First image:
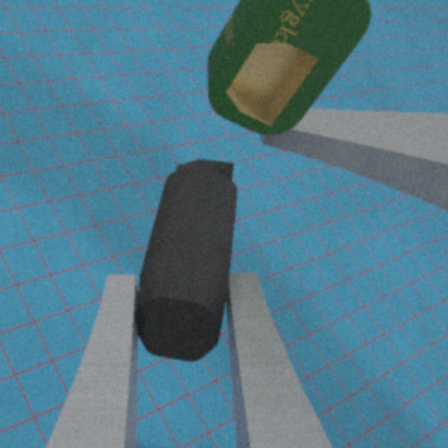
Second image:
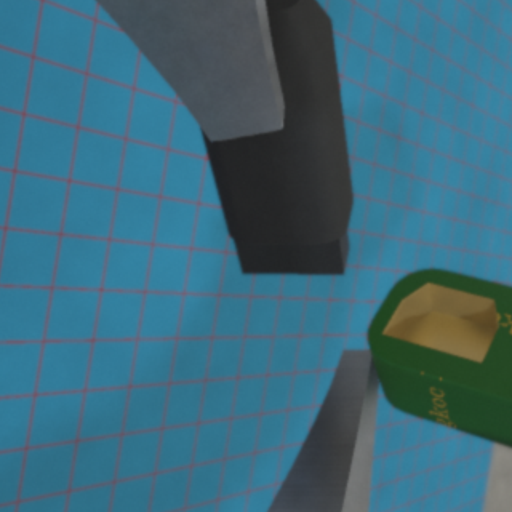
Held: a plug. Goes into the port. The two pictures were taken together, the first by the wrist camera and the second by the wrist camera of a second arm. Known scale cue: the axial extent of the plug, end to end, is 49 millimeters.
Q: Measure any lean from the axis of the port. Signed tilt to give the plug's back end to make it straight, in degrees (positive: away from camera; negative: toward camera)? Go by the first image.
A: +6°
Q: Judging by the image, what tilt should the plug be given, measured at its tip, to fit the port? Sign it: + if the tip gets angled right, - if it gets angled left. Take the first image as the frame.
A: -5°
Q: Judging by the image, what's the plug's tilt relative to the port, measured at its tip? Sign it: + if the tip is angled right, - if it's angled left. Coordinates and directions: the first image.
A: 5°
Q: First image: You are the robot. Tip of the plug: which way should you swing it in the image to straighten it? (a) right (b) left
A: b
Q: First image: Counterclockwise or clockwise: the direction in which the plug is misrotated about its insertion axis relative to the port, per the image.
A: counterclockwise
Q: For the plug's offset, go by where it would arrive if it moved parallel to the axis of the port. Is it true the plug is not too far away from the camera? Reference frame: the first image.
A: No
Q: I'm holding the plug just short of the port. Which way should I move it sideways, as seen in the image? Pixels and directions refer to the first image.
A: Right.
